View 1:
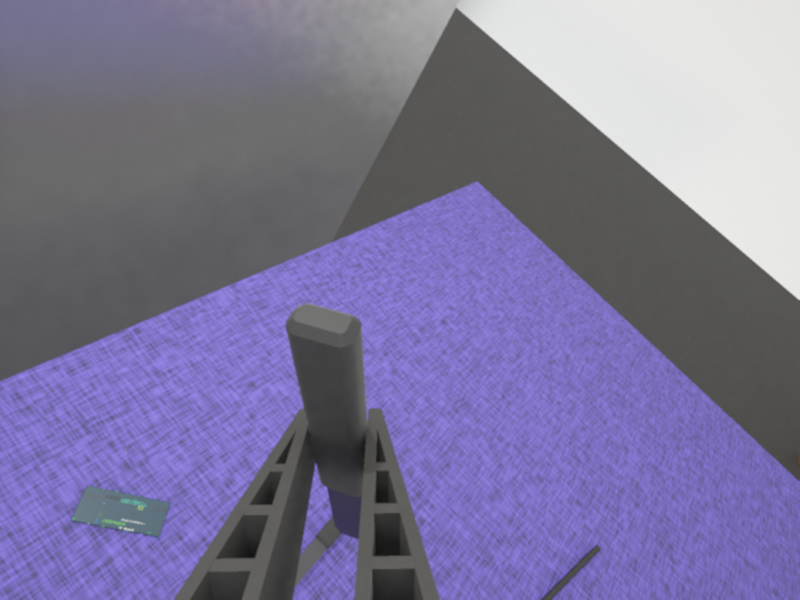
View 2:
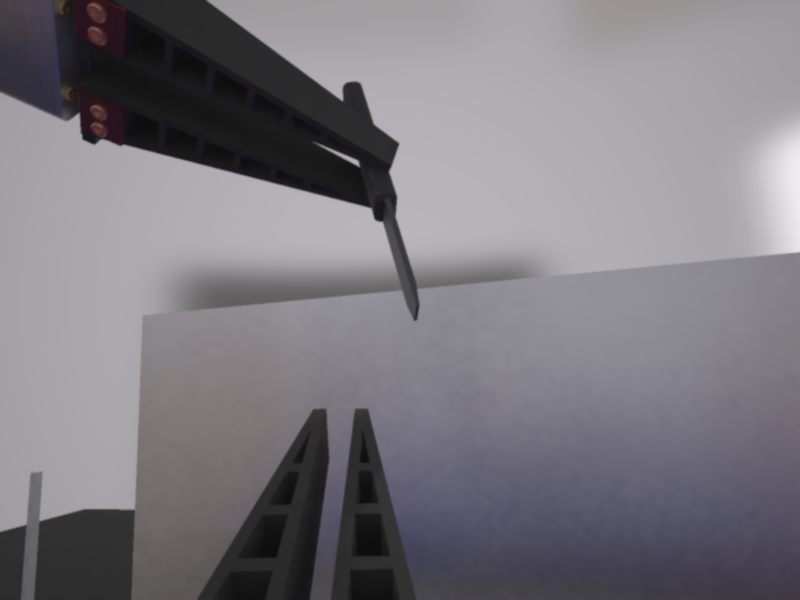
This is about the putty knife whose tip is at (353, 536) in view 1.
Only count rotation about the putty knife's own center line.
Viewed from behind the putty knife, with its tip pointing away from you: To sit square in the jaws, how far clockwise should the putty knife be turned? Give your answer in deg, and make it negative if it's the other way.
-20
